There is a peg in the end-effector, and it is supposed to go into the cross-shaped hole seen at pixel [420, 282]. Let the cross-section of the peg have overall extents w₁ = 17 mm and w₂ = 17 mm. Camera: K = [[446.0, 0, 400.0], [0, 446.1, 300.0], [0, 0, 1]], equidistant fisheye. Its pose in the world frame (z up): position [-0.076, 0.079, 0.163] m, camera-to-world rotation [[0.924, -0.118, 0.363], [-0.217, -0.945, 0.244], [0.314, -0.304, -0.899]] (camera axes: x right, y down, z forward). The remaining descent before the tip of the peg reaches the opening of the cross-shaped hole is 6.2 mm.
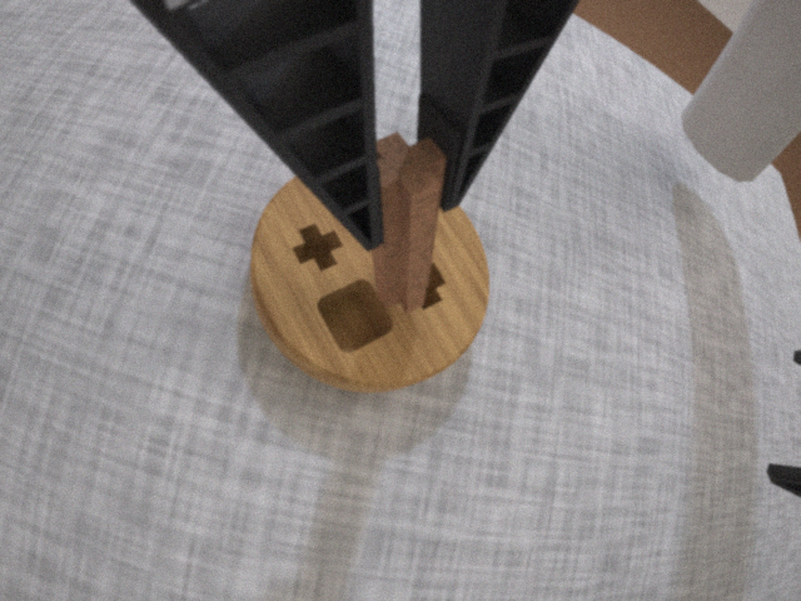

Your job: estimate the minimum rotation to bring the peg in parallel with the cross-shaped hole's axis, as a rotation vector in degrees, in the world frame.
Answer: [7, 17, 0]
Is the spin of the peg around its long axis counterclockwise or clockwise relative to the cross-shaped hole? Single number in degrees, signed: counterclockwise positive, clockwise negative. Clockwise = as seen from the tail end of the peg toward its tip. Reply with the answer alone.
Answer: -1
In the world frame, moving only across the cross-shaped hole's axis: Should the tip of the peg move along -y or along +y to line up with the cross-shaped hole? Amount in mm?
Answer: +y, 4 mm
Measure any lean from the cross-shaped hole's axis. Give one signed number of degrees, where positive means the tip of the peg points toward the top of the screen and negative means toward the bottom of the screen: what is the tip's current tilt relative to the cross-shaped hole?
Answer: -3
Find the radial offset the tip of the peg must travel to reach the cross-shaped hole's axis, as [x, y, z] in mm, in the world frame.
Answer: [10.2, 3.9, 0.0]
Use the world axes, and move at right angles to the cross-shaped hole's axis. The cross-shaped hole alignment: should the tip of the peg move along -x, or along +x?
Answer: +x
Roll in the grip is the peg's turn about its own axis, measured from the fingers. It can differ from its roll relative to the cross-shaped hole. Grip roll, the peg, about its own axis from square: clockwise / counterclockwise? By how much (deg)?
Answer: 0°
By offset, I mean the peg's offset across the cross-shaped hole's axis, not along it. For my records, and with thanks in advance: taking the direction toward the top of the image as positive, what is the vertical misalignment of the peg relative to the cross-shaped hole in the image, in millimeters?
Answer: -6 mm
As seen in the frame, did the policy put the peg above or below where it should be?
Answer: Below
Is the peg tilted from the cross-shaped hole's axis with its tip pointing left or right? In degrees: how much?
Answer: Right, 18°
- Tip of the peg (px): x=402, y=290
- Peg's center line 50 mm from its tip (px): x=403, y=212
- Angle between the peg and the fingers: 0°
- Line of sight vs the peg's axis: 23°
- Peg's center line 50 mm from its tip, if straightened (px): x=465, y=226
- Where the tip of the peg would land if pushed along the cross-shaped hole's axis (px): x=397, y=295
